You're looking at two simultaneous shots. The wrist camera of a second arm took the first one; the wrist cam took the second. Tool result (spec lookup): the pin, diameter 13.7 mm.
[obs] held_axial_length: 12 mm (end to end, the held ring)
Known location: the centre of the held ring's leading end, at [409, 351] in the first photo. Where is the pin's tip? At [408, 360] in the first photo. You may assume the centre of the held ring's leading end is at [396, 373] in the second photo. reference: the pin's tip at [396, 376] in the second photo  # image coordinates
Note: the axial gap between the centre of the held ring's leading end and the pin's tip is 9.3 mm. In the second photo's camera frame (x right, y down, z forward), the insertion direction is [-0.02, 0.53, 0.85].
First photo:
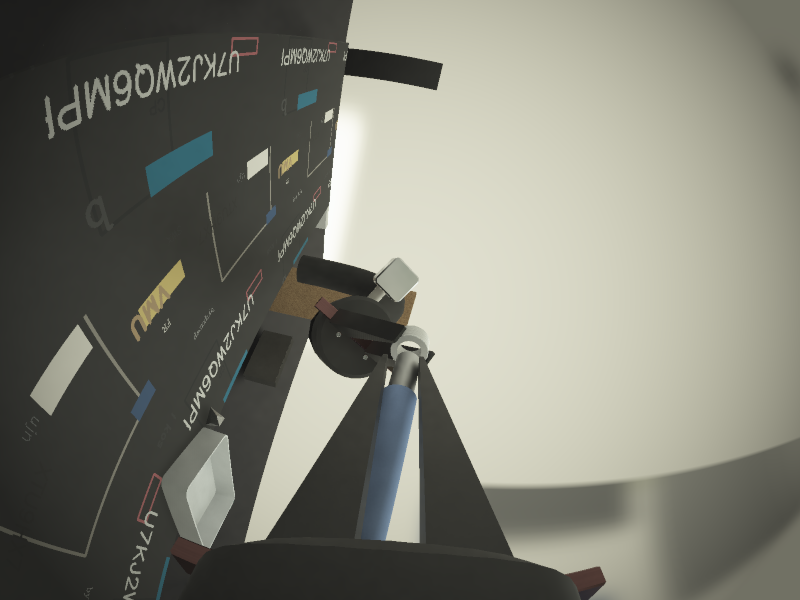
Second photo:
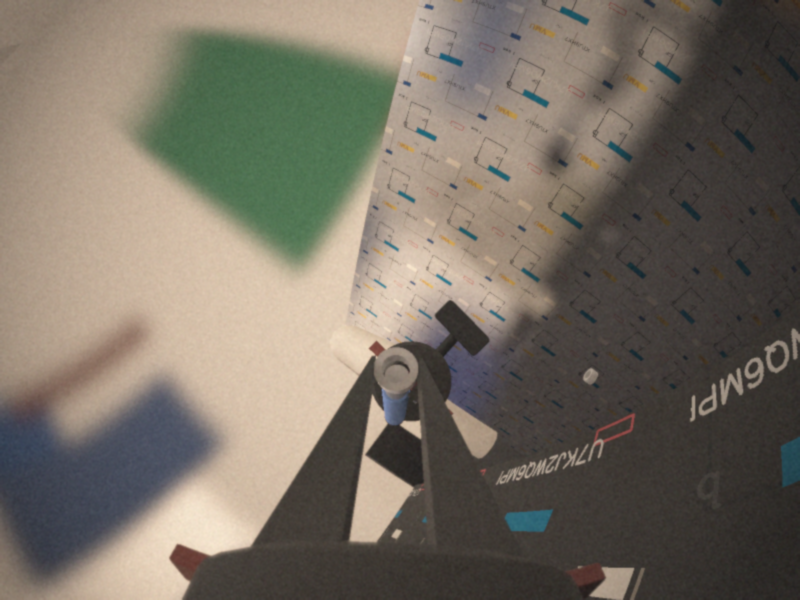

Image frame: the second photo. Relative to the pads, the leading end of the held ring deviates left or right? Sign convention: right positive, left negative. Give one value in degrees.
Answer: +3

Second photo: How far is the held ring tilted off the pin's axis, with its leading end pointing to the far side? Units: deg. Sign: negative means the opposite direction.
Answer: +8

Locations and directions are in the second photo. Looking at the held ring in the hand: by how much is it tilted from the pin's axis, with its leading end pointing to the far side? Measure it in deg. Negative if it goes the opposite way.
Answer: +8

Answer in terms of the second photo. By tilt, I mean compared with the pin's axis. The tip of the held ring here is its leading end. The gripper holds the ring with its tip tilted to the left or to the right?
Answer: The tip is tilted to the right.

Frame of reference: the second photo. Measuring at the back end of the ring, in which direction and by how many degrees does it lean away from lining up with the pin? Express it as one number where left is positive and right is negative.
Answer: +3°

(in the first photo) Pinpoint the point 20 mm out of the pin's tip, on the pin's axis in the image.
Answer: [413, 339]

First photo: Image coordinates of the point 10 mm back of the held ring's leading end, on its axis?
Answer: [410, 343]

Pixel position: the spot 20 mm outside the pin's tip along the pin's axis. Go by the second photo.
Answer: [397, 363]

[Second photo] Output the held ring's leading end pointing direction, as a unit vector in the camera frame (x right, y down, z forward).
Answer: [0.04, 0.40, 0.91]

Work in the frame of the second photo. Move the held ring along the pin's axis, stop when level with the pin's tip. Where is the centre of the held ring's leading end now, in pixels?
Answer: [396, 378]

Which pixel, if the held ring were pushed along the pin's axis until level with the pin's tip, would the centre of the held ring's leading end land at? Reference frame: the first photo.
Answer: [406, 362]

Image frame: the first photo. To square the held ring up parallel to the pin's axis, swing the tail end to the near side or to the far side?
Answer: near side

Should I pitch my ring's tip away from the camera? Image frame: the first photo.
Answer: Yes.
